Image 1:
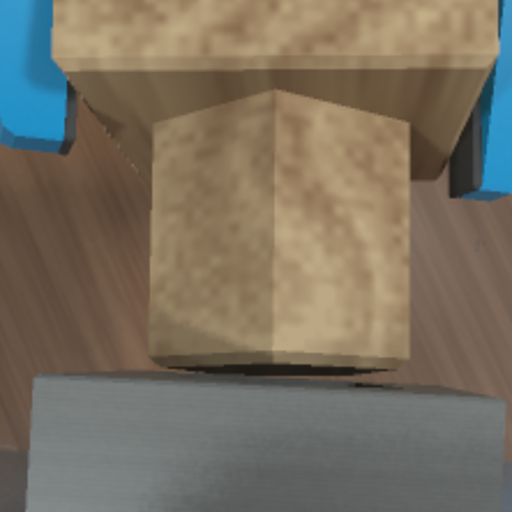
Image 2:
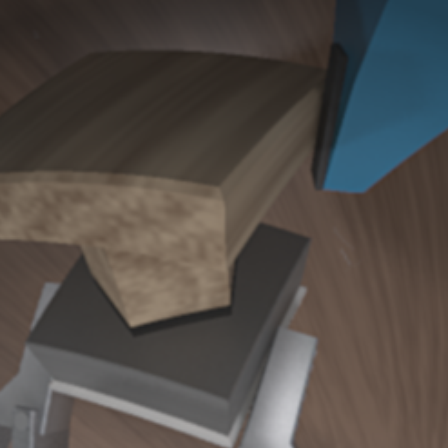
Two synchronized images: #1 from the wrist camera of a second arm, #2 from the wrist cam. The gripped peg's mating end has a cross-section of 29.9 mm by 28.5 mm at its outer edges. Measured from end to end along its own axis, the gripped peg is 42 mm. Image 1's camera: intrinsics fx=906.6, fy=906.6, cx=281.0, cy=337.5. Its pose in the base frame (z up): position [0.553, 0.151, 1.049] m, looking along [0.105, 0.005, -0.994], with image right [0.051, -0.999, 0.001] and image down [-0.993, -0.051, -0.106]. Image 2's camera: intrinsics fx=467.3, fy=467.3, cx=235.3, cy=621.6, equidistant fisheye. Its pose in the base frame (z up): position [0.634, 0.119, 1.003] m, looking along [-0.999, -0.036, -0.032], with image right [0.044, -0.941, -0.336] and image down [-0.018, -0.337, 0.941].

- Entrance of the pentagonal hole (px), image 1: (279, 381)
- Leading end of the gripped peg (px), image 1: (279, 370)
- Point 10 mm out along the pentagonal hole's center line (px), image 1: (283, 297)
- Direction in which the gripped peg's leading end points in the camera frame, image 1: [-0.01, 1.00, -0.09]
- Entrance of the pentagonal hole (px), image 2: (169, 277)
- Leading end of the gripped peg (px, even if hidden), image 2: (168, 274)
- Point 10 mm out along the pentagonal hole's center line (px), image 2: (164, 246)
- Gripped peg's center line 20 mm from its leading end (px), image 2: (155, 201)
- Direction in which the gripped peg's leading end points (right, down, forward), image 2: [0.00, 0.02, 1.00]
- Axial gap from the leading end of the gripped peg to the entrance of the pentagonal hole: 1.2 mm
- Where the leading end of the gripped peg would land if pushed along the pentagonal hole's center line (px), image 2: (169, 277)
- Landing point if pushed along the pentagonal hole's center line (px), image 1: (279, 381)
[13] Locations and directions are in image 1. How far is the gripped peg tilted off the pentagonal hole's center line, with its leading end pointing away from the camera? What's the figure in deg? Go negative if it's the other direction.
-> -4
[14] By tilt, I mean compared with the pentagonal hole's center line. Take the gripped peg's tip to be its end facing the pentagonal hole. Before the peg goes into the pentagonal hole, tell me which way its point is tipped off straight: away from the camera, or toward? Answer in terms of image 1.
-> Toward
